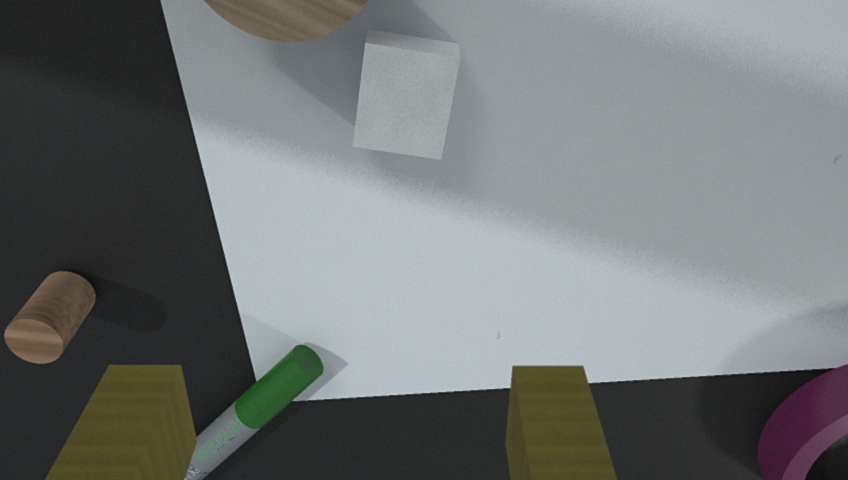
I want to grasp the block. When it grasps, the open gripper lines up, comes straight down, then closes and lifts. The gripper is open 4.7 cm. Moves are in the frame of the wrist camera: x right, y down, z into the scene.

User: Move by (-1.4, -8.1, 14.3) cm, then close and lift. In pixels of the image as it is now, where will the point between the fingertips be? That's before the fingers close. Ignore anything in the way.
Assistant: (351, 74)

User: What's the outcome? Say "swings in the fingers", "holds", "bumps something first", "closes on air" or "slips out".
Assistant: bumps something first
